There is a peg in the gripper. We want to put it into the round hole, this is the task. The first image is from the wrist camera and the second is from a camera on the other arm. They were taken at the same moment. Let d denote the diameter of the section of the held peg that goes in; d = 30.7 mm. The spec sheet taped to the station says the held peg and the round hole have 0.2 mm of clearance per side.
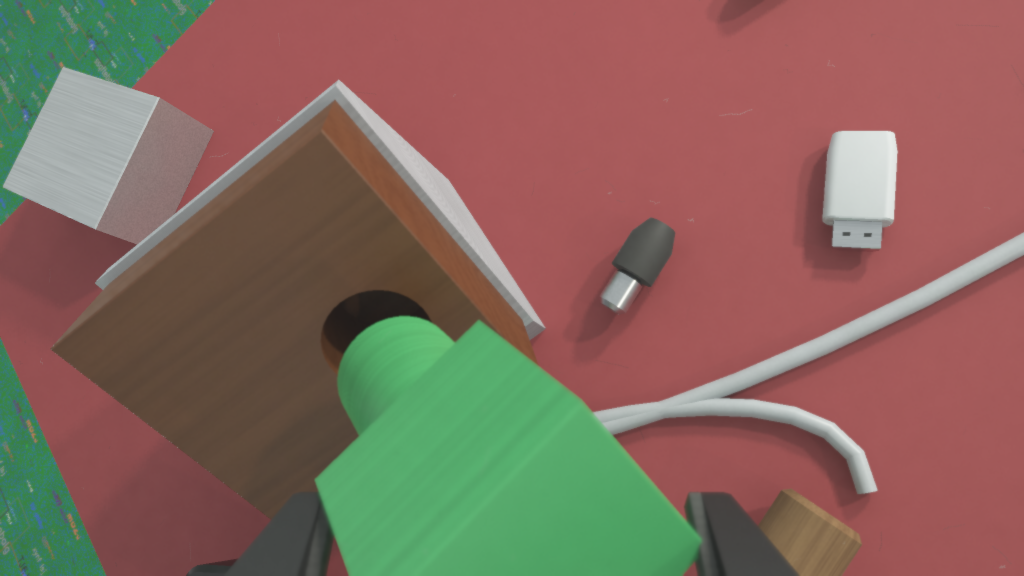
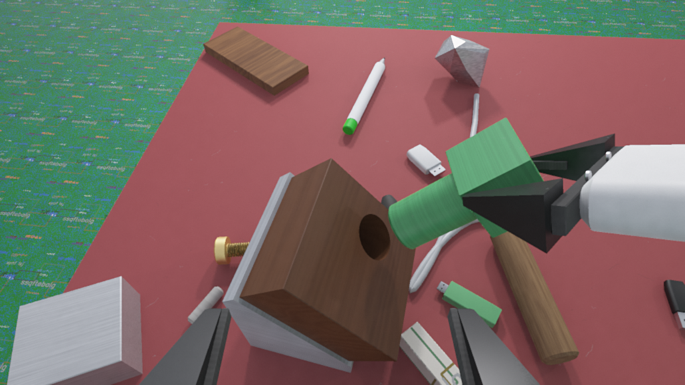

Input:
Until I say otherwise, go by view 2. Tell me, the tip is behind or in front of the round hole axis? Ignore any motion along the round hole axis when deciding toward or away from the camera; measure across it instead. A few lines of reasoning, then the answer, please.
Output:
View 2: tip at [399, 228], round hole at [375, 236]
View 1: tip at [396, 372], round hole at [378, 341]
Let g be the gap along the axis, d the offset away from view 2's camera, and s the offset downward in view 2
s ≈ -1.2 mm
In view 2 it looks 16.6 mm out along the axis: 0.78 g + 0.62 d = 16.6
In view 1 it looks 4.8 mm across the axis (right is positive): 1.0 d - 0.09 s = 4.8
Solving: g = 17.6 mm, d = 4.7 mm
Answer: behind
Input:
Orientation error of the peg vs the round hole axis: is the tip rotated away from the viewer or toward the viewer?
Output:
toward
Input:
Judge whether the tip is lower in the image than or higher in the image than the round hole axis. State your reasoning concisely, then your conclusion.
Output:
Tip at [399, 228], round hole at [375, 236]
Gap along the axis ≈ 17.5 mm
Pushed straight in, it lands at [379, 233]
Its miss has a component of 1.9 px toward the top of the picture
Scale that way ≈ 1.52 px/mm
Offset = 1.9 / 1.52 = 1.2 mm
Answer: higher
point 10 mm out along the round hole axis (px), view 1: [378, 359]
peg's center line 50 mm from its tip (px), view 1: [469, 466]
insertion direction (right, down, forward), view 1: [-0.15, -0.41, 0.90]
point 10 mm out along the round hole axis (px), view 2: [387, 233]
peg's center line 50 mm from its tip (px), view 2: [472, 191]
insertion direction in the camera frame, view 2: [-0.70, 0.28, 0.66]
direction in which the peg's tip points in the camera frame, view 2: [-0.78, 0.46, 0.42]
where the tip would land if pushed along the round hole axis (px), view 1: [396, 339]
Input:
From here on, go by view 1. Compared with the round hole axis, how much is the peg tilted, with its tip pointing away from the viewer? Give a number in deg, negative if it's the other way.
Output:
9
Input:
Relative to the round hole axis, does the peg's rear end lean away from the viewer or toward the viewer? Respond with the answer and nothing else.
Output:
toward
